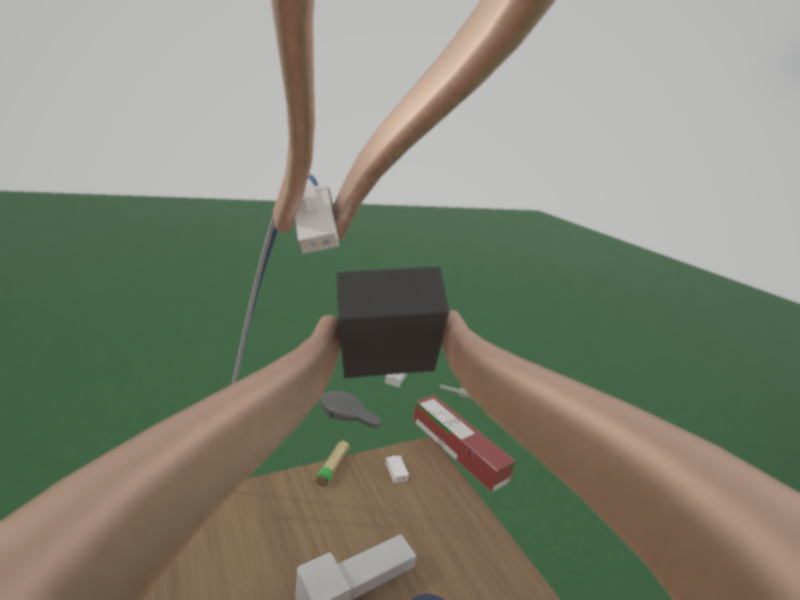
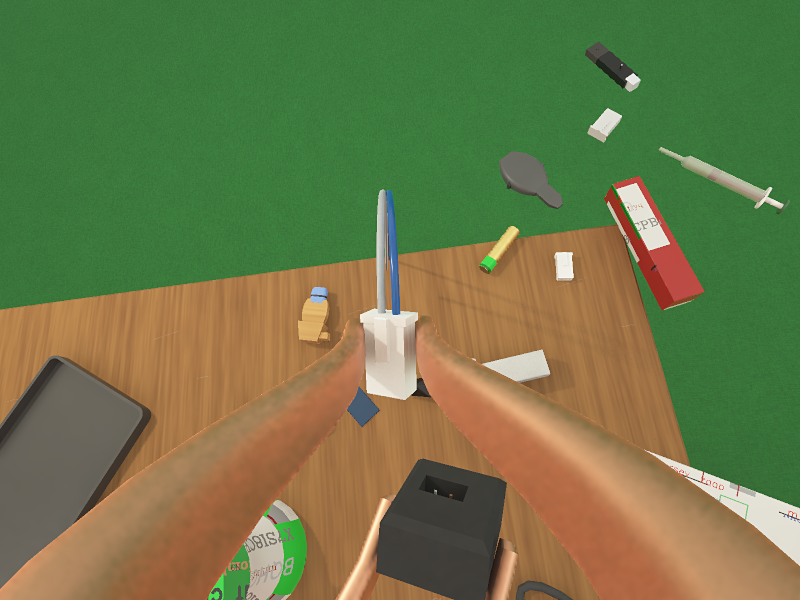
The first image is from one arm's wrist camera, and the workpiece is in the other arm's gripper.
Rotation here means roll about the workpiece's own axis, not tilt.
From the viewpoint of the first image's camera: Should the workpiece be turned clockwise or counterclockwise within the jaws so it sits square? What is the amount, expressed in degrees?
clockwise, 29°

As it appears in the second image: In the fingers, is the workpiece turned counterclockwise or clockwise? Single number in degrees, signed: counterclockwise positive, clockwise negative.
-29

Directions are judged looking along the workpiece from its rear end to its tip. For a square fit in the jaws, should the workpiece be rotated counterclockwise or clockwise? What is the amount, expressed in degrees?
counterclockwise, 29°
